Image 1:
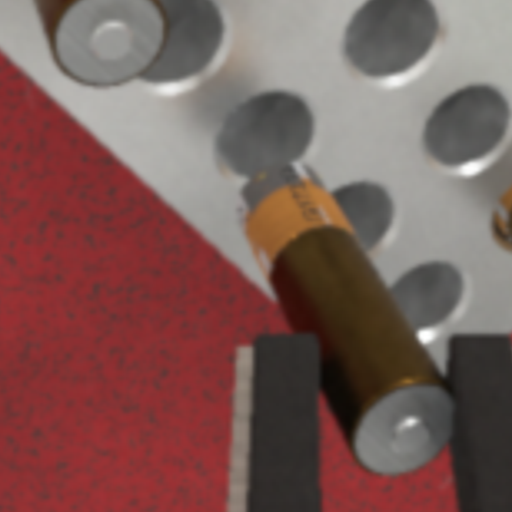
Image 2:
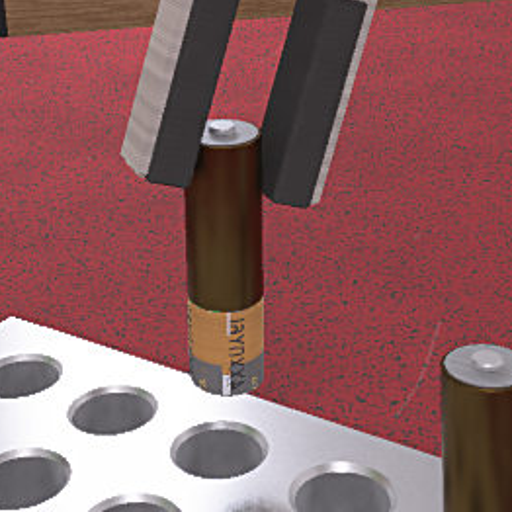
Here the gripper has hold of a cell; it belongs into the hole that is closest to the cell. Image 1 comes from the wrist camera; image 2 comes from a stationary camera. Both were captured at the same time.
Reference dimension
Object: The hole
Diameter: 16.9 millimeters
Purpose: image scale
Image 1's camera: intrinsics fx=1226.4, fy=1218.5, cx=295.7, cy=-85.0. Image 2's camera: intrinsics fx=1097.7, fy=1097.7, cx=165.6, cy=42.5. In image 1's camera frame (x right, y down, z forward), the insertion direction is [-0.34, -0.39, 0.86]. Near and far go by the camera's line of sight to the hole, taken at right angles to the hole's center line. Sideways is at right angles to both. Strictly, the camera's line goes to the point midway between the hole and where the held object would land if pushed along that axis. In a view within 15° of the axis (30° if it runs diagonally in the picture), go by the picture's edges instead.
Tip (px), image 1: (279, 200)
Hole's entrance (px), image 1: (269, 139)
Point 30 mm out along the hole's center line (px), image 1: (335, 254)
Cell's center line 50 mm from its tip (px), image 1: (406, 430)
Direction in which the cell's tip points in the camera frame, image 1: [-0.31, -0.34, 0.89]
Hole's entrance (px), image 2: (218, 448)
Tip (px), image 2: (226, 376)
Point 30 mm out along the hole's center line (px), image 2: (208, 306)
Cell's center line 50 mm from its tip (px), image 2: (222, 131)
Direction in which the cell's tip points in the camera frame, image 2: [0.03, 0.96, 0.28]
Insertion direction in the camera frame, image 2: [0.07, 0.97, 0.23]
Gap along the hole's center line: 14.2 mm
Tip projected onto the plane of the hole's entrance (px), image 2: (231, 441)
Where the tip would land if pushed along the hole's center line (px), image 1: (251, 149)
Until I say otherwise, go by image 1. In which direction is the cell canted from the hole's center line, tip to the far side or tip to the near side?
Far side
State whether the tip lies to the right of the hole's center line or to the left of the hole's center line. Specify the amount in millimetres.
Left, 3.3 mm
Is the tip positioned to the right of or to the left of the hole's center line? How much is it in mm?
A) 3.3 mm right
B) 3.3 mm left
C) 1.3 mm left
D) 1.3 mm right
B
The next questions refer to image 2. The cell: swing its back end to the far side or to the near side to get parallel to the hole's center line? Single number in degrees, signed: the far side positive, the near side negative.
2.9
